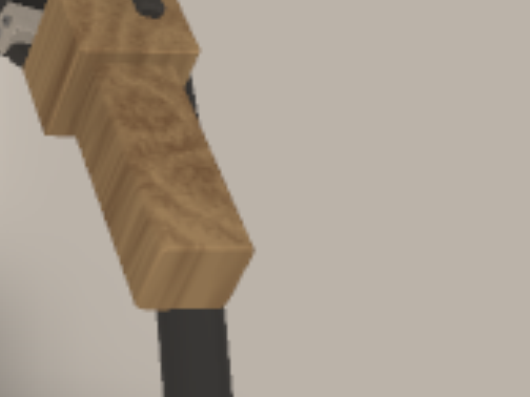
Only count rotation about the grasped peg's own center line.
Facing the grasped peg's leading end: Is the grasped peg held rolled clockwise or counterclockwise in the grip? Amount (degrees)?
counterclockwise, 16 deg

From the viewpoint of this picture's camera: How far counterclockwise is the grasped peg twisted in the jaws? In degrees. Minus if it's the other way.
16

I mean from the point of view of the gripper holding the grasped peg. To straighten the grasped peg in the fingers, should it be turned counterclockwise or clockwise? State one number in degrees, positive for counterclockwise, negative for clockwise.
16
